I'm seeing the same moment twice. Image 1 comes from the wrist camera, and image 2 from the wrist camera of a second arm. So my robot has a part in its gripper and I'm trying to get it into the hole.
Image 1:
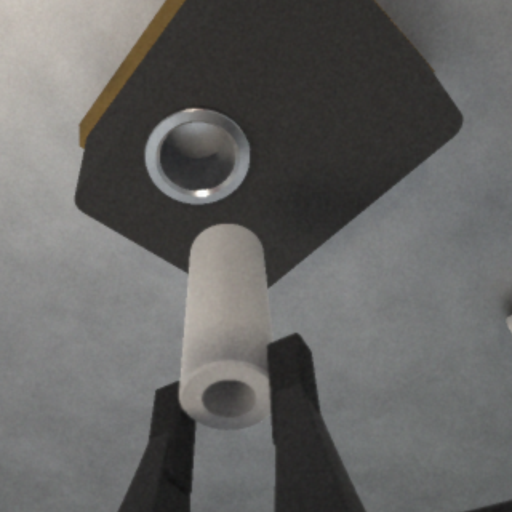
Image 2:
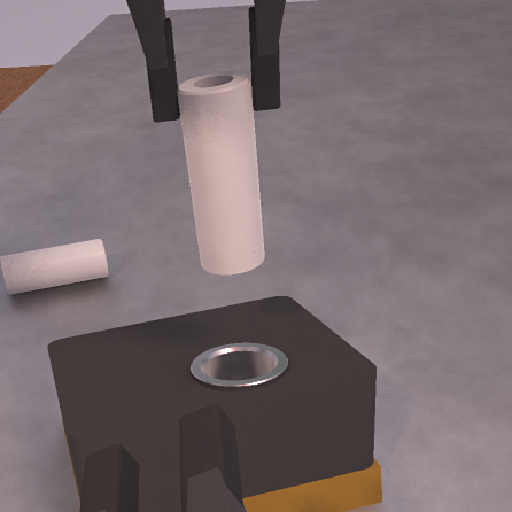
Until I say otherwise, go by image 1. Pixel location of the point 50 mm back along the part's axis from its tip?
[228, 354]
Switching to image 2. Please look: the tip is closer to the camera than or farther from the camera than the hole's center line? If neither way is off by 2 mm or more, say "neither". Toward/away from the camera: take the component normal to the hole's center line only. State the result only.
farther
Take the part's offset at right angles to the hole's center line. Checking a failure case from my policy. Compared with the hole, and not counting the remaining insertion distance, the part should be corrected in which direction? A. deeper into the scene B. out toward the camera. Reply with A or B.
B
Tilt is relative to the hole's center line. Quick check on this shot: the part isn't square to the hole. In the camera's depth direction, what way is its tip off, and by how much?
Away from the camera, 9°
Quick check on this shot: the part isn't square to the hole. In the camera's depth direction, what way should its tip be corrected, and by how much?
Toward the camera, 9°
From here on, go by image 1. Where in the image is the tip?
[226, 256]
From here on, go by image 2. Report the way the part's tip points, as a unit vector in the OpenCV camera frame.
[0.17, 0.79, 0.59]
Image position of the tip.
[232, 259]
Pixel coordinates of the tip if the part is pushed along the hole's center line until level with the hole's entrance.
[238, 345]
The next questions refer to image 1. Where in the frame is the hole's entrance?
[197, 160]
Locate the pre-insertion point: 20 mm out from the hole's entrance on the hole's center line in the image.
[199, 192]
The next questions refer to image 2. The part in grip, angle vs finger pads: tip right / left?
right
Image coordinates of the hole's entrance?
[238, 362]
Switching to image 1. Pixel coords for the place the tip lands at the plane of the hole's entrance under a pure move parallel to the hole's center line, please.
[221, 193]
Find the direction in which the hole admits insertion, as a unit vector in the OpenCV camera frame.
[-0.06, -0.75, 0.66]
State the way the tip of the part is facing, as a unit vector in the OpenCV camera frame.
[0.00, -0.65, 0.76]
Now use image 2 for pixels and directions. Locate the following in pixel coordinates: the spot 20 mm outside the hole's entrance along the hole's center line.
[235, 316]
